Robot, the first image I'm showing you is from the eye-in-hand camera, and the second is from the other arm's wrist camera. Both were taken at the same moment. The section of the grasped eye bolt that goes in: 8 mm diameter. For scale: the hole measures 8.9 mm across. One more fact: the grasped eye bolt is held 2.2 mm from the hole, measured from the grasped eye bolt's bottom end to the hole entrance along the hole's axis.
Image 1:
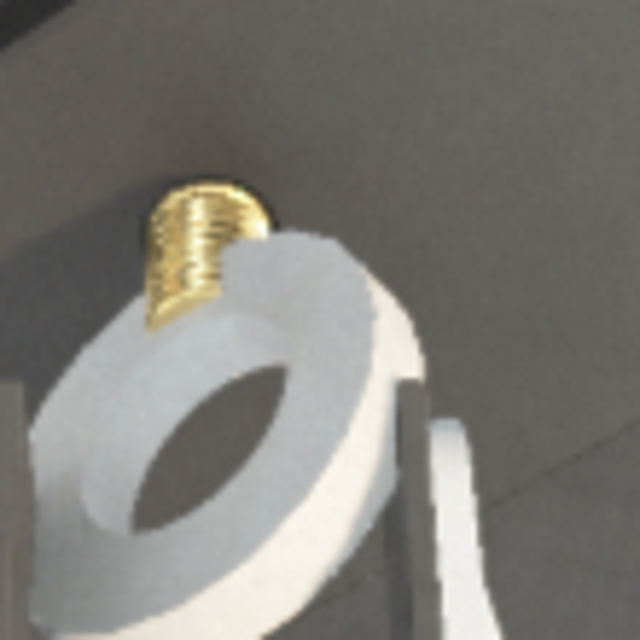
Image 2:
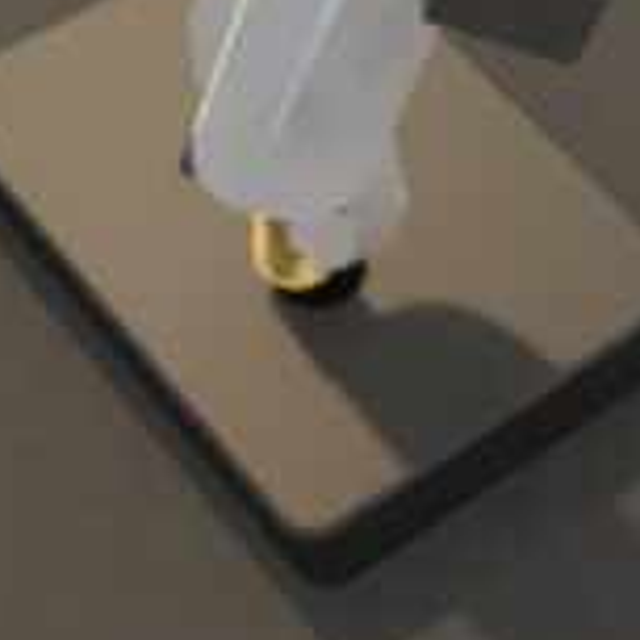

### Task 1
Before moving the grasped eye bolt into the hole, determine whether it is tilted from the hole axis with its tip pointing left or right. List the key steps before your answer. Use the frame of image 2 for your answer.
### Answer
Tip at (295, 258)
10 mm back along its center line: (295, 189)
If it were straight, that would be at (277, 192)
The difference has a component of 18.0 px right
At about 10.86 px/mm, that's 18.0 / 10.86 = 1.7 mm
Its rear end leans asin(1.7 / 10) = 10° that way, so its tip points left
Final answer: Left
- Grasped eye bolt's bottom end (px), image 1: (209, 228)
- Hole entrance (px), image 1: (210, 238)
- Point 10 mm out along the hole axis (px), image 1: (203, 321)
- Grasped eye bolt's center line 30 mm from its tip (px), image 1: (206, 588)
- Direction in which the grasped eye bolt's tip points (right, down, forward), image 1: [0.00, -0.47, 0.88]
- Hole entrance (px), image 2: (320, 271)
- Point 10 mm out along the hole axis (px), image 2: (303, 206)
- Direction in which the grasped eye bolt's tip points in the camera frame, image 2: [-0.18, 0.58, 0.79]
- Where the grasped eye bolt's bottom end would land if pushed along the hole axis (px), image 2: (299, 272)
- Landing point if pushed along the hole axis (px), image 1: (210, 211)

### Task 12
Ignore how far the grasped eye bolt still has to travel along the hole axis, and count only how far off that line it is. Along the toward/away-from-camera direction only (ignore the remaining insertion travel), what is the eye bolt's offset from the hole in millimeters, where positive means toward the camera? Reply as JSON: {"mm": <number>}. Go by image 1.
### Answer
{"mm": 2.0}

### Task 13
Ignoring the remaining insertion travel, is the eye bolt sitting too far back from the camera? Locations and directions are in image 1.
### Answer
No.
